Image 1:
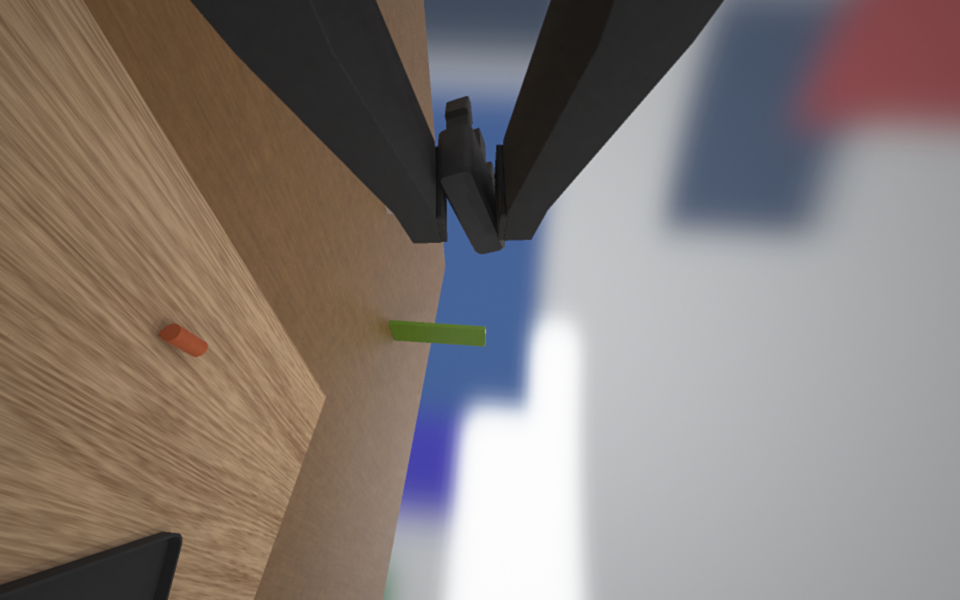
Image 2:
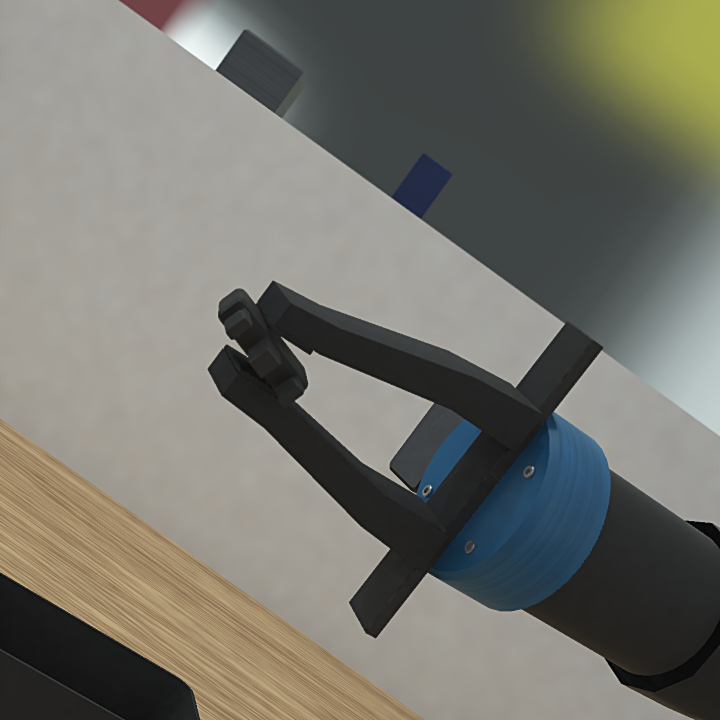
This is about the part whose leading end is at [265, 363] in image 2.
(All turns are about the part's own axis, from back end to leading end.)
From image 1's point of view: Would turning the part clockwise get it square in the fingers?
yes

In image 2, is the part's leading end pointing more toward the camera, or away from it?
toward
